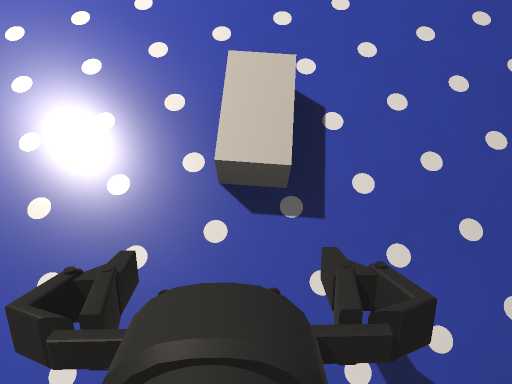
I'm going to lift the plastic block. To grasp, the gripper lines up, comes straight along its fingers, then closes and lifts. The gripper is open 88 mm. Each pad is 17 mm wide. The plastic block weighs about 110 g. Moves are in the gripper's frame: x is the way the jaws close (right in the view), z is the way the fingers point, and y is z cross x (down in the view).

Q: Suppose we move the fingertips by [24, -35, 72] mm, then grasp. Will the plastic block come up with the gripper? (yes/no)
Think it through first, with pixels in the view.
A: Open fingertips: [201, 160] and [340, 158]
Their height above the table: 17 mm
Way in: clear.
The fingers overlap it by 21 mm from their tips.
Width at the pads: 44 mm
Once gripped, the pads press on it head-on.
Weight: about 110 g
Center of mass: [257, 119]
The pads can hold that.
Answer: yes
